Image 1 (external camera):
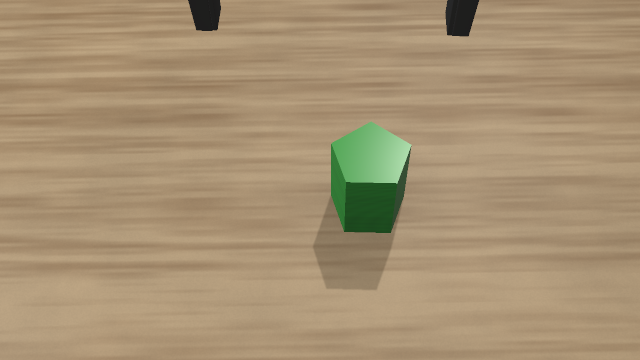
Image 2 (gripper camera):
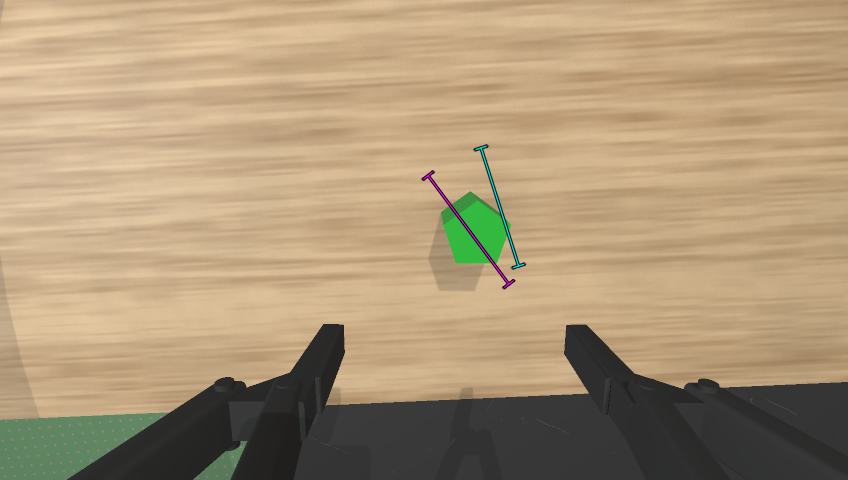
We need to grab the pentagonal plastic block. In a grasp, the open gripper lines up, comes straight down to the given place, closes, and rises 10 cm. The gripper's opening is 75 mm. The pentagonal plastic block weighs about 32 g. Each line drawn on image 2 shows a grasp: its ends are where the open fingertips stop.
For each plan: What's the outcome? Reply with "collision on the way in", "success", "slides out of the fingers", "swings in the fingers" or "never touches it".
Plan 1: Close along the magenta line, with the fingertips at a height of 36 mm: success
